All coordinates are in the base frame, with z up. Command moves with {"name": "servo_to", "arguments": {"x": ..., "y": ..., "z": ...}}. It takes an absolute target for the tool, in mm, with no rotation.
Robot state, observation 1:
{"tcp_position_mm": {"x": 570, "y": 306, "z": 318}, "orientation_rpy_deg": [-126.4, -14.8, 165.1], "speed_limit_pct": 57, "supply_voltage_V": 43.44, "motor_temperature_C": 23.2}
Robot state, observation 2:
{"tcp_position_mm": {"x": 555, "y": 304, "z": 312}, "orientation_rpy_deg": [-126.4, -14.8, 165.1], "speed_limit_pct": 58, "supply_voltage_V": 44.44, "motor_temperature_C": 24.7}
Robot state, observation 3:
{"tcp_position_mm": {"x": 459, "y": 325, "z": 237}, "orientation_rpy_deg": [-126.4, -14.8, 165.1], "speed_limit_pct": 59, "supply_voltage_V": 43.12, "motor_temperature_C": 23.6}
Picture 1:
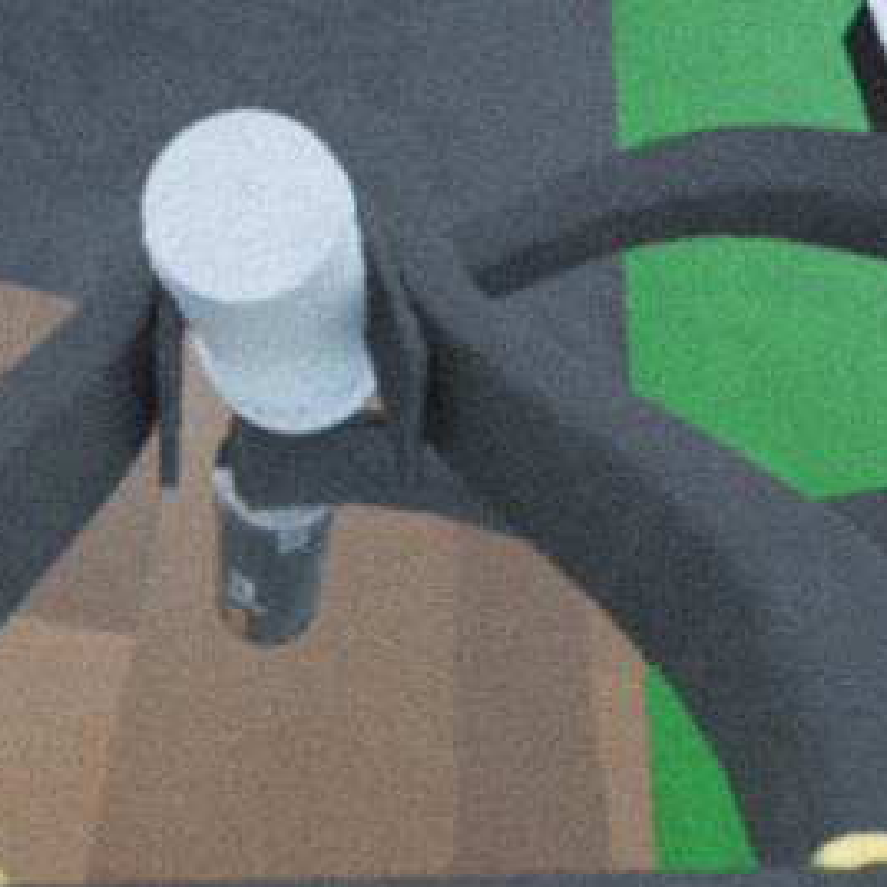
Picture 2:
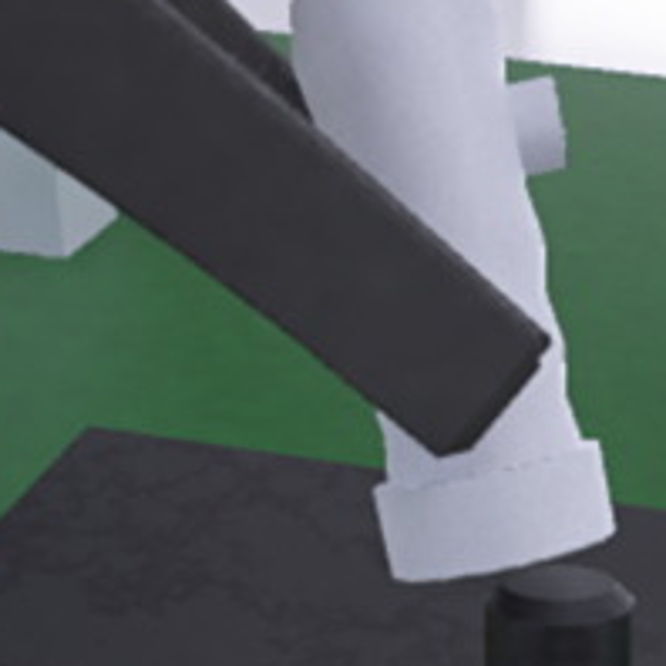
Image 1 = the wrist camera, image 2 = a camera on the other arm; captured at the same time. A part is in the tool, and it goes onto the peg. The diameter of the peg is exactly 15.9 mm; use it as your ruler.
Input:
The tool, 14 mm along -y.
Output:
{"name": "servo_to", "arguments": {"x": 459, "y": 311, "z": 237}}
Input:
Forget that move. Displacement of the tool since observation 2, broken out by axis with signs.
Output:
{"x": -96, "y": 21, "z": -75}
